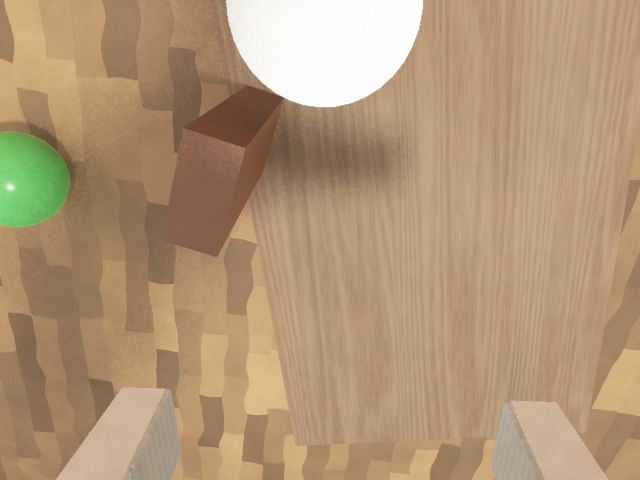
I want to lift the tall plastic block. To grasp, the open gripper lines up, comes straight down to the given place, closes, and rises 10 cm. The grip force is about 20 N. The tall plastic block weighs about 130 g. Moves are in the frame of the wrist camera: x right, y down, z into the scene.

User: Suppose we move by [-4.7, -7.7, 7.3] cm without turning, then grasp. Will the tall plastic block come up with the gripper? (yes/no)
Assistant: yes
